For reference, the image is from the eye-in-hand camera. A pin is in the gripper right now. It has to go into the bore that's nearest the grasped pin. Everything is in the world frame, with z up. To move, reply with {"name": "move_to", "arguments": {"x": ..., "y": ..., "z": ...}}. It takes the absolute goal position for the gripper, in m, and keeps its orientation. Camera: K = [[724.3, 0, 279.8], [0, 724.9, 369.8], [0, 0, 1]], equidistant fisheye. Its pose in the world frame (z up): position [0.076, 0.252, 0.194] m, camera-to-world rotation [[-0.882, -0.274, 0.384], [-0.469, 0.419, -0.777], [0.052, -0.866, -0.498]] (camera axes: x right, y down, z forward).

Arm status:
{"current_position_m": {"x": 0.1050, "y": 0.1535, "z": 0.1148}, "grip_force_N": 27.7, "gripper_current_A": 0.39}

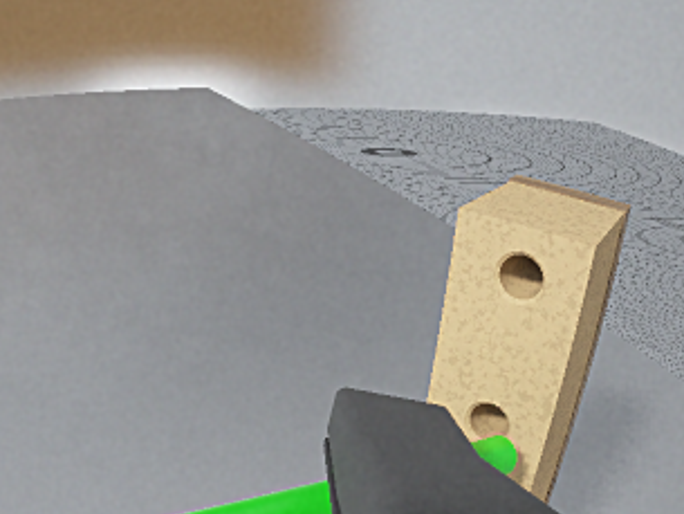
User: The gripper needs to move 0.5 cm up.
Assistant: {"name": "move_to", "arguments": {"x": 0.1050, "y": 0.1535, "z": 0.1198}}
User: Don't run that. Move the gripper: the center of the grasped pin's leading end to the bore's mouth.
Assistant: {"name": "move_to", "arguments": {"x": 0.1103, "y": 0.1431, "z": 0.1147}}
